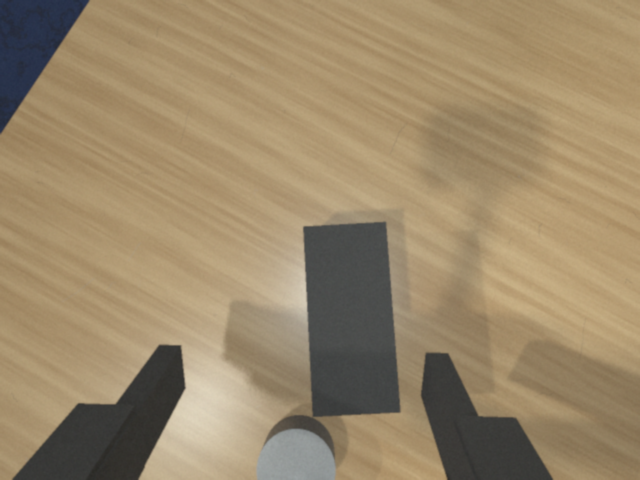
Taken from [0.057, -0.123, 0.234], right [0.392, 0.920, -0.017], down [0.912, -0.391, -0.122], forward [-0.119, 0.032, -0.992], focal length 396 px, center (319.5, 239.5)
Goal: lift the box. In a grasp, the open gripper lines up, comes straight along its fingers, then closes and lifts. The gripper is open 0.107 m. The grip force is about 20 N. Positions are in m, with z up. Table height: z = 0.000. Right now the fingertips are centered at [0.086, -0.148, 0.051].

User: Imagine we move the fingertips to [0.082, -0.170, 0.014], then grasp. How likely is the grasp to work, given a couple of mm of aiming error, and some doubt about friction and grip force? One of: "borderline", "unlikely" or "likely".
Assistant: unlikely

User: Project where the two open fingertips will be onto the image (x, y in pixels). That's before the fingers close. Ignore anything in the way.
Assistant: [167, 362] and [365, 368]

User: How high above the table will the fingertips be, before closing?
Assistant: 0.014 m

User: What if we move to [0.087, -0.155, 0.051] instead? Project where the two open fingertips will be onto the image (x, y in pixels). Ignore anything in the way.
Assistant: [168, 373] and [407, 381]
